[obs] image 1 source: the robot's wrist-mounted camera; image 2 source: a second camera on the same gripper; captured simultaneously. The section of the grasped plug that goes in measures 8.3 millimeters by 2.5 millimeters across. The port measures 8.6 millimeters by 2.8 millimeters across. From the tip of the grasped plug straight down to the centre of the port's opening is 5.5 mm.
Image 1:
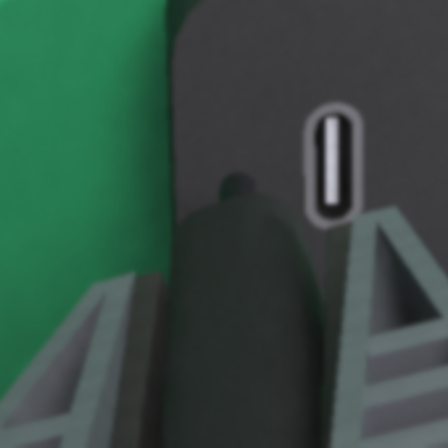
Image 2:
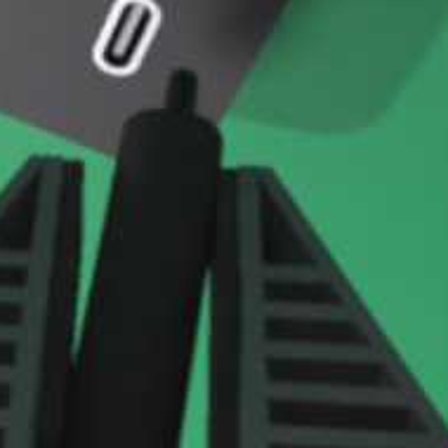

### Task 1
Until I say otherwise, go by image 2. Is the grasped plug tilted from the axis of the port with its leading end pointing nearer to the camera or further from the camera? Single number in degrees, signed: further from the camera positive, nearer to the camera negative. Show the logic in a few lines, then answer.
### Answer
If it were straight, the grasped plug would be seen about 45° from end-on
It's seen about 46° from end-on
Its tail end leans 46 - 45 = 1° further from the camera, so its leading end points nearer to the camera
Answer: -1
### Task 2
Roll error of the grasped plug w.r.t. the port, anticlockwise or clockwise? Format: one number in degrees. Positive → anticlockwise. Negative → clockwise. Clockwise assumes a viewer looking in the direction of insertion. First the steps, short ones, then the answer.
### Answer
Across its leading end, its midline runs from (168, 99) to (197, 103)
Matched to the port, that would run from (168, 96) to (196, 105)
So it's rolled about 17° anticlockwise
Answer: 17
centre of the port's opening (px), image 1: (333, 166)
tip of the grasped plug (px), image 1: (251, 223)
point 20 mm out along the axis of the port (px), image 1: (378, 331)
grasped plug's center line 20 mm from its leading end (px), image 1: (256, 408)
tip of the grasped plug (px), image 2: (182, 101)
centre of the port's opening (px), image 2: (126, 35)
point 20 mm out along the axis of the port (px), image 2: (70, 199)
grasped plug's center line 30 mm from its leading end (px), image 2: (131, 386)
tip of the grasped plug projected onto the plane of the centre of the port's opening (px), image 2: (195, 58)
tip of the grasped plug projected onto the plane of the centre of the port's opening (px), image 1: (243, 181)
